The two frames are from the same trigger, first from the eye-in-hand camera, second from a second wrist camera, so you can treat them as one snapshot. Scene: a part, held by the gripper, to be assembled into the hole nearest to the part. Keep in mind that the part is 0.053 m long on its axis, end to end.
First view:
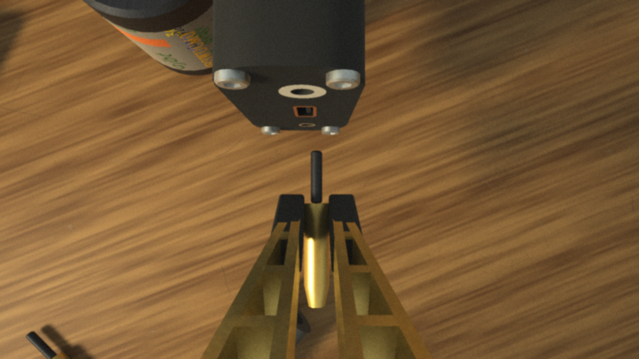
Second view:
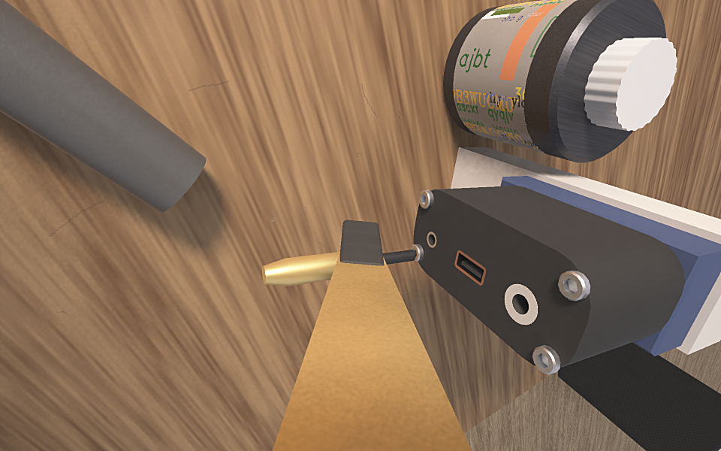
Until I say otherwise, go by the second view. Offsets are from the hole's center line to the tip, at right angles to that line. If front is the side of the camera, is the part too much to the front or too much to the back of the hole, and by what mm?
Too much to the front, 2 mm.
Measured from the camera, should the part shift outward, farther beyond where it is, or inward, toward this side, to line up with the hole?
Outward
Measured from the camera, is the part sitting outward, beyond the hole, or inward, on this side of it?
Inward
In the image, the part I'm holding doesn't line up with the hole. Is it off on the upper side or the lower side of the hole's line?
lower
